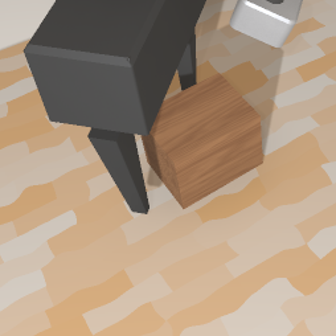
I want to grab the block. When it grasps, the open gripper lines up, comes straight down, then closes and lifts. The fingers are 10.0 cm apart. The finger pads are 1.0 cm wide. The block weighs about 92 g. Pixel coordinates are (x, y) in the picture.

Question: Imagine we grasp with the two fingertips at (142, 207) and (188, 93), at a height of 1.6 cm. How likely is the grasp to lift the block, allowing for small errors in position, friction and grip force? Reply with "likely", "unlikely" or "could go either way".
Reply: unlikely
